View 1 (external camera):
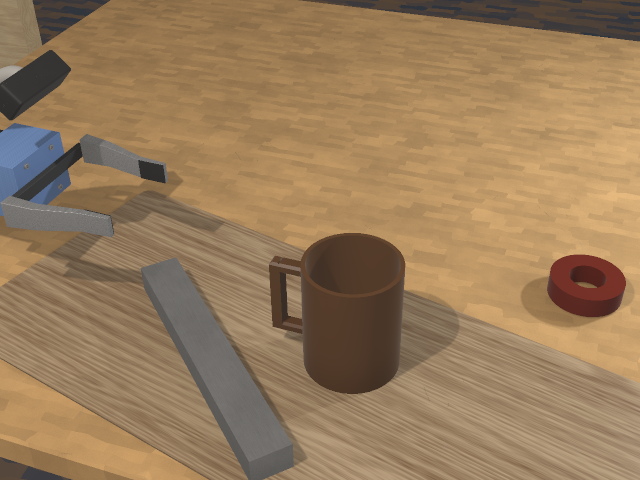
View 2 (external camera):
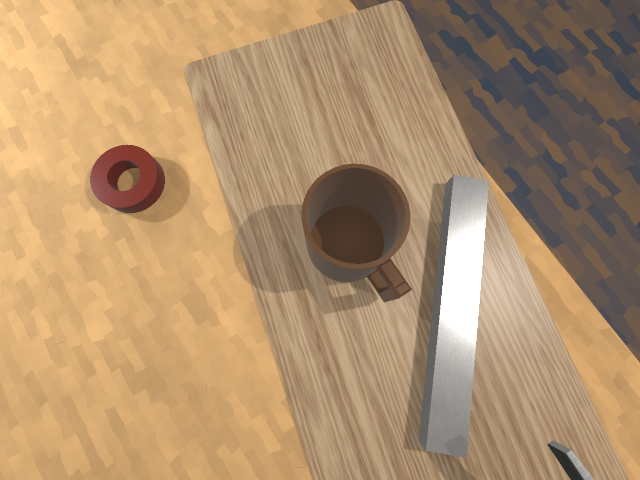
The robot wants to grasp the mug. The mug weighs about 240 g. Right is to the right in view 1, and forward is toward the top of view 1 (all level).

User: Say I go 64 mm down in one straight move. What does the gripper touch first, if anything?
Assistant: Nothing
